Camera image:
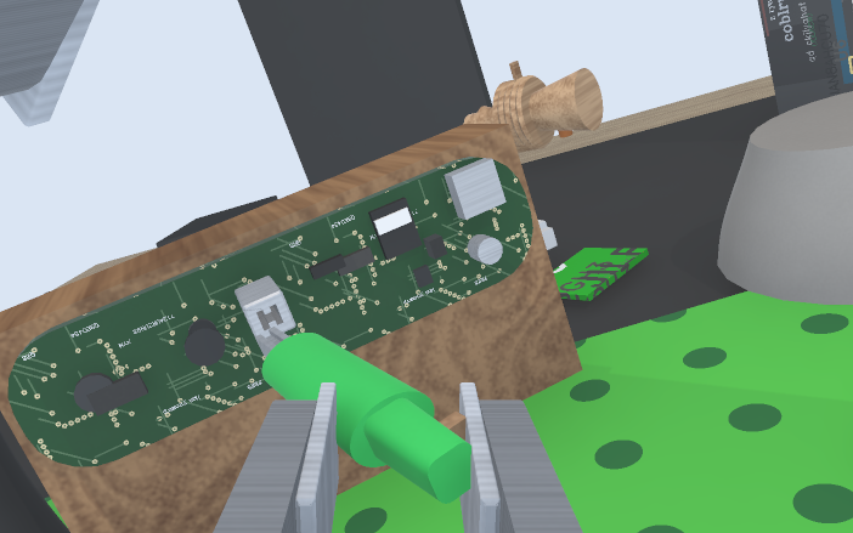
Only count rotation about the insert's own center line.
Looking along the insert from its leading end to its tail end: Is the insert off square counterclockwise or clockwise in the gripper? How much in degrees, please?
Clockwise, 24.3 degrees

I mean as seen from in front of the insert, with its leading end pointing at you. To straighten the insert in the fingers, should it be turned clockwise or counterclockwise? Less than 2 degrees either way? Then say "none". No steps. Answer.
Counterclockwise

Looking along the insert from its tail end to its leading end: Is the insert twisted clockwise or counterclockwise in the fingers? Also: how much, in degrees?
Counterclockwise, 24.3 degrees

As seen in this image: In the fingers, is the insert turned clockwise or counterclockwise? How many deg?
Counterclockwise, 24.3 degrees
